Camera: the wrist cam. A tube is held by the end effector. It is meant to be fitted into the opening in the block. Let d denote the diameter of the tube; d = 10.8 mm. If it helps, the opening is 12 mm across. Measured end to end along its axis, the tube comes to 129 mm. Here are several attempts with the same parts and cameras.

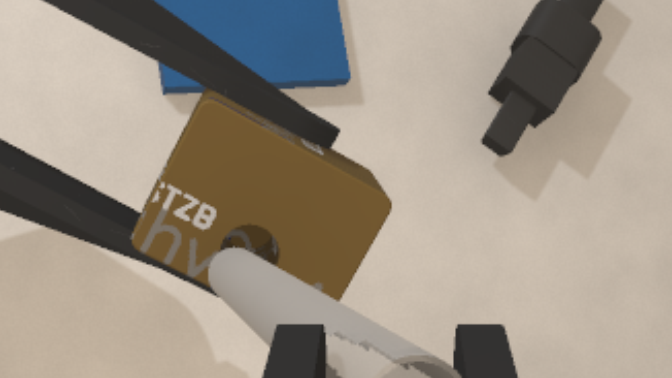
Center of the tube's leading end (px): [234, 274]
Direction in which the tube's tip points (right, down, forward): [-0.25, -0.15, 0.96]

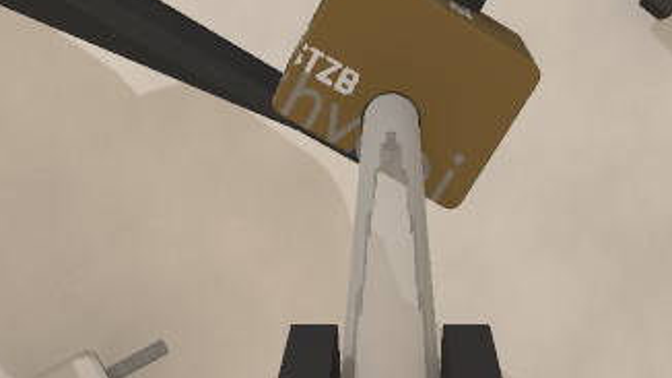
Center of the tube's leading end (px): [390, 121]
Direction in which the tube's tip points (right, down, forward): [0.01, -0.41, 0.91]

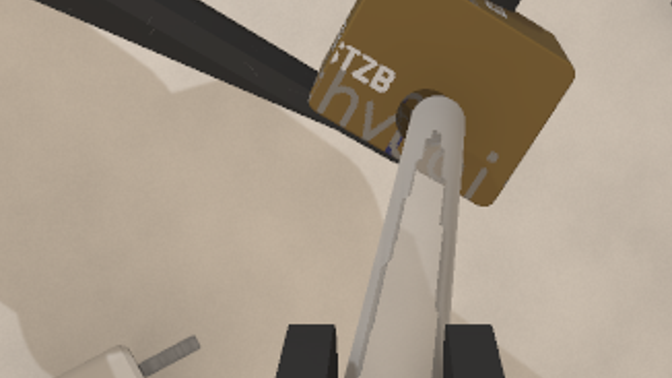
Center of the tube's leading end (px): [437, 123]
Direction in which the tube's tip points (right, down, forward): [0.09, -0.41, 0.91]

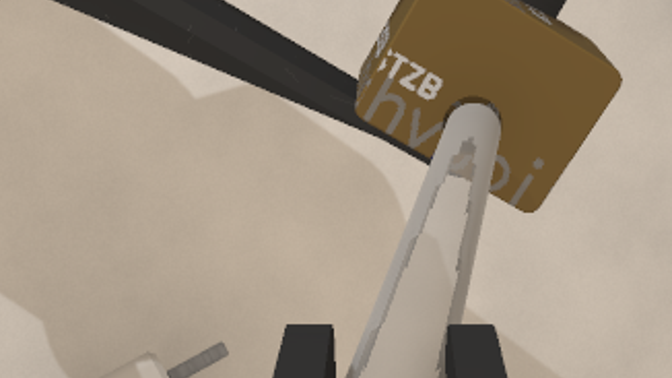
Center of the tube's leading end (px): [473, 130]
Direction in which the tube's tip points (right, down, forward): [0.15, -0.40, 0.91]

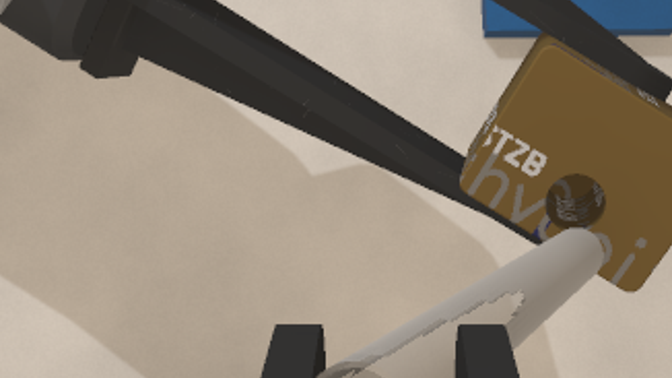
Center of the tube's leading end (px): [576, 254]
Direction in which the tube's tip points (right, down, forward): [0.32, -0.18, 0.93]

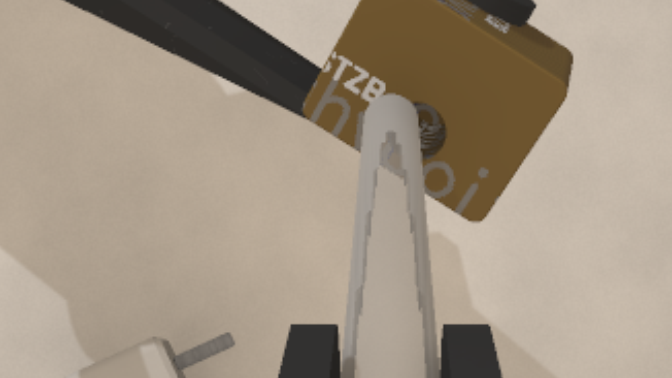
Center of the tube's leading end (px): [390, 121]
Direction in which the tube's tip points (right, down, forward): [0.01, -0.41, 0.91]

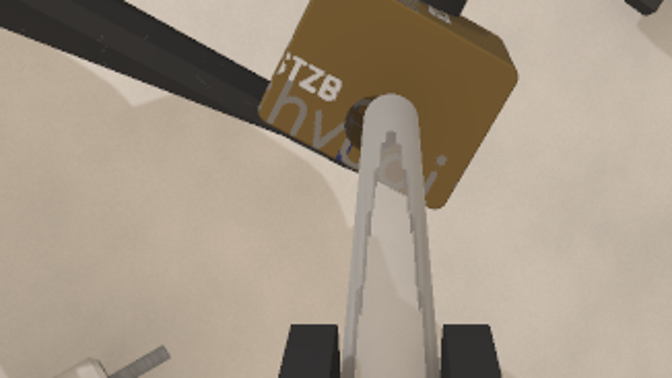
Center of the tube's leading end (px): [390, 121]
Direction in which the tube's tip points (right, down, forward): [0.01, -0.41, 0.91]

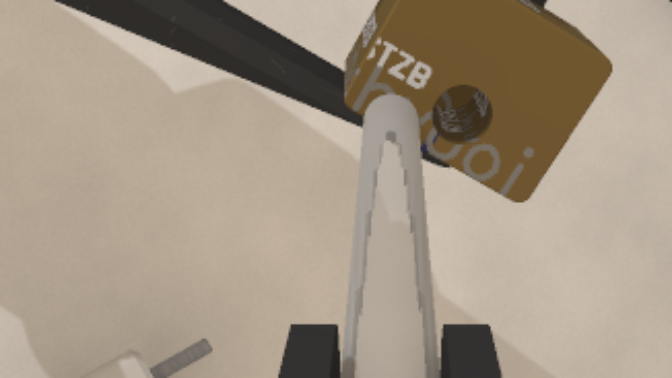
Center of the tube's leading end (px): [390, 121]
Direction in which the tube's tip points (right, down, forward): [0.01, -0.41, 0.91]
